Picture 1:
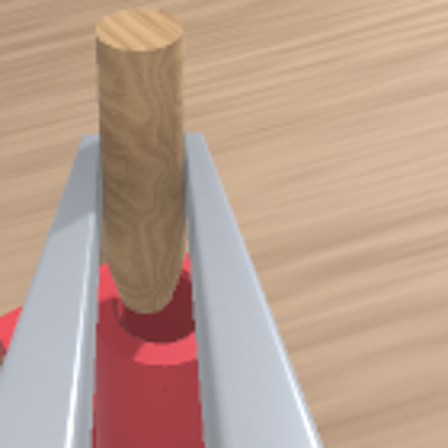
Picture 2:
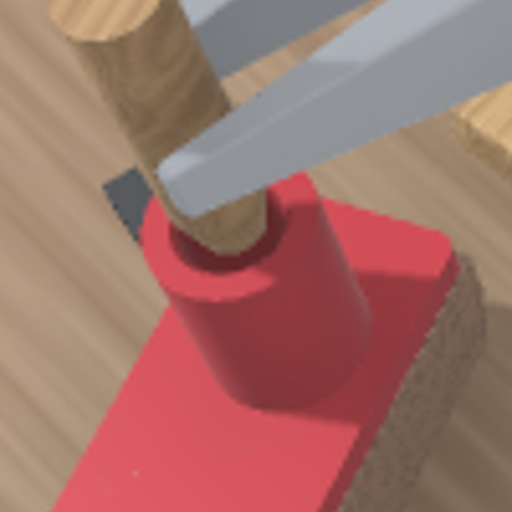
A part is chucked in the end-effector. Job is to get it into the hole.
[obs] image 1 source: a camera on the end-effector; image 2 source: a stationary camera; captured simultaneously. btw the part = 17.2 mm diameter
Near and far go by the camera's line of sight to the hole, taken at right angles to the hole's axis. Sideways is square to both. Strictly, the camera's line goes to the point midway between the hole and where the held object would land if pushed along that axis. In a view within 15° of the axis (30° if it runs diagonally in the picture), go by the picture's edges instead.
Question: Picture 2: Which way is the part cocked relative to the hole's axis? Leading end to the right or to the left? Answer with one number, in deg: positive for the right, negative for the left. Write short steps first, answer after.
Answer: Leading end at [233, 224]
50 mm back along its center line: [135, 44]
If it were straight, that would be at [138, 40]
The difference has a component of 4.9 px to the left
At about 6.88 px/mm, that's 4.9 / 6.88 = 0.7 mm
Its back end leans asin(0.7 / 50) = 1° that way, so its leading end points to the right
Answer: 1

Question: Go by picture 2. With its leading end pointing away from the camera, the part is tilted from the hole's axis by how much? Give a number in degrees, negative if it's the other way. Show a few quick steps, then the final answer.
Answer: If it were straight, the part would be seen about 37° from end-on
It's seen about 37° from end-on
Its back end leans 37 - 37 = 0°
Answer: 0

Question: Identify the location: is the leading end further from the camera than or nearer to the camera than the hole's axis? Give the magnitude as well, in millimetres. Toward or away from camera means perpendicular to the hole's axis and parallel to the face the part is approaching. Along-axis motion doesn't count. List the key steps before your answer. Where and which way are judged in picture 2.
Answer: Picture 2: leading end at [233, 224], hole at [229, 221]
Picture 1: leading end at [146, 291], hole at [160, 301]
Let g be the gap along the axis, d the offset away from picture 2's camera, and s the offset to the right in picture 2
s ≈ 0.4 mm
In picture 2 it looks -0.7 mm out along the axis: 0.6 g + 0.8 d = -0.7
In picture 1 it looks -3.1 mm across the axis (right is positive): 1.0 d - 0.1 s = -3.1
Solving: g = 2.9 mm, d = -3.1 mm
Answer: 3.1 mm nearer
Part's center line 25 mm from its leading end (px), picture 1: [143, 192]
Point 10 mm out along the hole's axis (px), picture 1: [159, 264]
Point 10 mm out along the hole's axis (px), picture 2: [212, 188]
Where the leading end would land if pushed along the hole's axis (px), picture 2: [238, 233]
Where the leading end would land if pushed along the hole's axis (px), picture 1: [146, 302]

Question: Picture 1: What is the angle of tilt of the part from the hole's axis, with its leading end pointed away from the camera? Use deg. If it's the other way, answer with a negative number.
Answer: -1

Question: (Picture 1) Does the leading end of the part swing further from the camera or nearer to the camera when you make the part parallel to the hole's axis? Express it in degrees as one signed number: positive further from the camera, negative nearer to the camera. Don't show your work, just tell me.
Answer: 1
